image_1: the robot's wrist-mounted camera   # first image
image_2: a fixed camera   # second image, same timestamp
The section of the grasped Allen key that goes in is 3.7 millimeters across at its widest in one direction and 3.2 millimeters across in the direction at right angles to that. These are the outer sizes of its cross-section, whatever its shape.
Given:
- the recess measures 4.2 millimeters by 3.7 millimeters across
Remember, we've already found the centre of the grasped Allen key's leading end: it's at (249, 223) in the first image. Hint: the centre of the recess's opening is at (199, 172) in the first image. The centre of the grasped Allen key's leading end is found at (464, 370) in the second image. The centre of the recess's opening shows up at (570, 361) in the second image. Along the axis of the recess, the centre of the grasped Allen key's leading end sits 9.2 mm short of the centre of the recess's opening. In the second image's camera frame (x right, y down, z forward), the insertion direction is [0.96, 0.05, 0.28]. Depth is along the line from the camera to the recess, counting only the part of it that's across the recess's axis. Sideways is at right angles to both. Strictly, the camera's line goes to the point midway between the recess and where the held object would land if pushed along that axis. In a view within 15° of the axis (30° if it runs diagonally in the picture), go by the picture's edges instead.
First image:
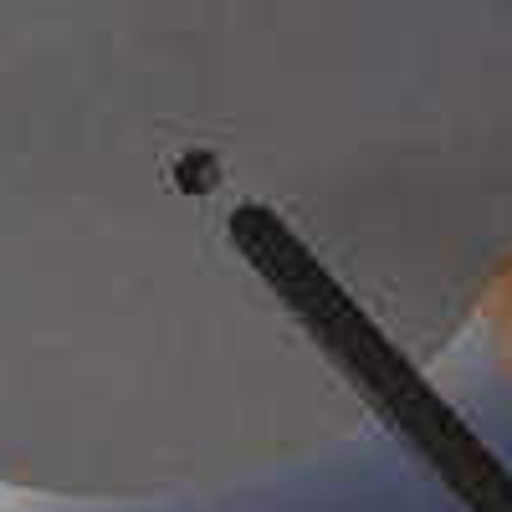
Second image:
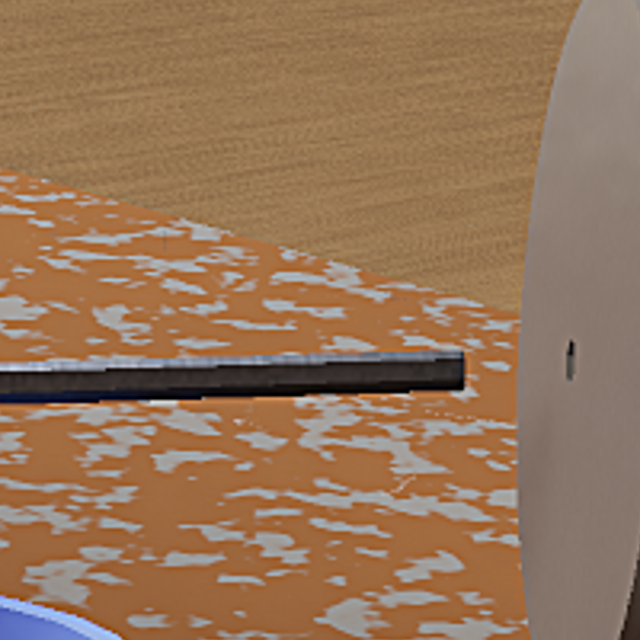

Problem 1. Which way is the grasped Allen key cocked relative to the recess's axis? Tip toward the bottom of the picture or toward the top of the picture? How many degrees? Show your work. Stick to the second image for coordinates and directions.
Tip at (464, 370)
30 mm back along its center line: (119, 380)
If it were straight, that would be at (121, 352)
The difference has a component of 28.2 px toward the bottom of the picture
At about 11.52 px/mm, that's 28.2 / 11.52 = 2.4 mm
Its rear end leans asin(2.4 / 30) = 5° that way, so its tip points toward the top of the picture
=> 5° up
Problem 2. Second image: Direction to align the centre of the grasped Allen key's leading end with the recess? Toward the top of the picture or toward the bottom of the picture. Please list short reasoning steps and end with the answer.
Tip at (464, 370), recess at (570, 361)
Gap along the axis ≈ 9.2 mm
Pushed straight in, it lands at (566, 375)
Its miss has a component of 14.0 px toward the bottom of the picture
Scale that way ≈ 11.25 px/mm
Offset = 14.0 / 11.25 = 1.2 mm
=> up
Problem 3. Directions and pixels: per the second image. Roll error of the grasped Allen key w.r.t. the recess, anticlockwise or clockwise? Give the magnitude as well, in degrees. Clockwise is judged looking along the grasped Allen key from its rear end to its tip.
Hard to tell from this view: probably between 28° clockwise and 0°. I'd look again from closer, or from another side.
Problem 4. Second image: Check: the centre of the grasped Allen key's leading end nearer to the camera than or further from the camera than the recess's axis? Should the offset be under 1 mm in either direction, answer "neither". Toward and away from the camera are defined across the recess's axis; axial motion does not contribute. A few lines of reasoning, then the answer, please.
The second image: tip at (464, 370), recess at (570, 361)
The first image: tip at (249, 223), recess at (199, 172)
Let g be the gap along the axis, d the offset away from the second image's camera, and s the offset downward in the second image
s ≈ 1.2 mm
In the second image it looks 9.3 mm out along the axis: 0.98 g + 0.19 d = 9.3
In the first image it looks 5.0 mm out along the axis: 0.39 g + 0.91 d - 0.13 s = 5.0
Solving: g = 9.2 mm, d = 1.7 mm
=> further
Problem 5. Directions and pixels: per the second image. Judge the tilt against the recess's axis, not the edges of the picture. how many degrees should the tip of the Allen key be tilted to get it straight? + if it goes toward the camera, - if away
-3°
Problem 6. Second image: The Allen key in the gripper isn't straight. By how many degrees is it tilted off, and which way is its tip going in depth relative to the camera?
3°, tip toward the camera
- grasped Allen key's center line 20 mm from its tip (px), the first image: (344, 333)
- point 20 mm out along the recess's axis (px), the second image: (345, 350)
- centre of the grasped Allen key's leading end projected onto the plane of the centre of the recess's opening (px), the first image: (224, 180)
